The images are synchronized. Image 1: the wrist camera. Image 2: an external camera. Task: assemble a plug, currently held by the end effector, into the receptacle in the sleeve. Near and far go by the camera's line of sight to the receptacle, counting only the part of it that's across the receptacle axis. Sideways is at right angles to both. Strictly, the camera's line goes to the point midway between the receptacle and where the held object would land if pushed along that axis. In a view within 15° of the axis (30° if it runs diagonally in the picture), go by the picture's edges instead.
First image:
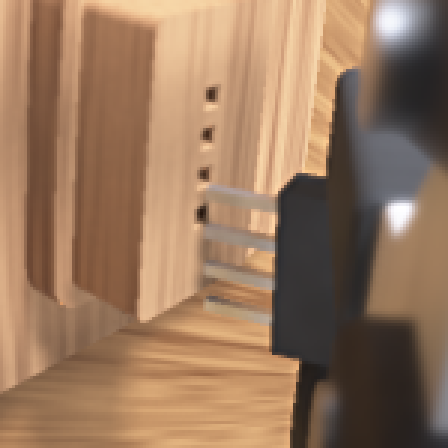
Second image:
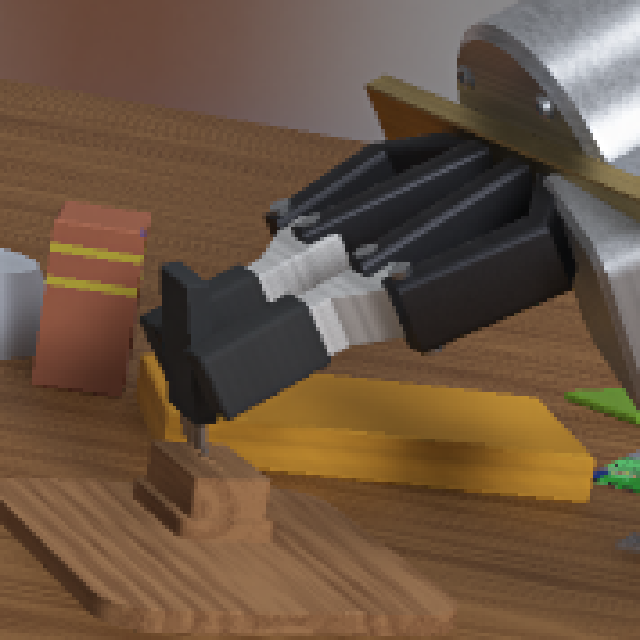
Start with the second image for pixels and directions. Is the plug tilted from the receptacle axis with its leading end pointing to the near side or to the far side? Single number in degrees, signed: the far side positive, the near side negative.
8.8

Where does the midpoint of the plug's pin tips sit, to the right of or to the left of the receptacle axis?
left

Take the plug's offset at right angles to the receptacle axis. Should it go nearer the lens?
Yes

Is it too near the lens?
No

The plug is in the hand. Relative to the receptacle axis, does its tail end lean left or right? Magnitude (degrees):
11.0 degrees left

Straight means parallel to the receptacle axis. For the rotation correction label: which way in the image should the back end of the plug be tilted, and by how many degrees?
Right, 11.0°
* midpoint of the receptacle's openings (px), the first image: (207, 158)
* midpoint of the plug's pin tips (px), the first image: (207, 248)
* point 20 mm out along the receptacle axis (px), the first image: (429, 237)
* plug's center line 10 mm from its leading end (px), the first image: (320, 272)
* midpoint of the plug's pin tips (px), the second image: (194, 445)
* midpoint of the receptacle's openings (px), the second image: (210, 460)
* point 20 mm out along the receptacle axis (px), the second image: (226, 357)
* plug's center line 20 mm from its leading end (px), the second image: (188, 346)
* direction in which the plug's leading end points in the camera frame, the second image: [0.01, 0.94, 0.33]
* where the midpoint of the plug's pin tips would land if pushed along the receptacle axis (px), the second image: (194, 448)
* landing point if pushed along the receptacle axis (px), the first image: (201, 246)

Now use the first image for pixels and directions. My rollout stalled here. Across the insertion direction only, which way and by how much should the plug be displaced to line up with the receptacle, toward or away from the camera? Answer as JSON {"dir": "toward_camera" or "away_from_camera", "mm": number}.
{"dir": "toward_camera", "mm": 4.4}
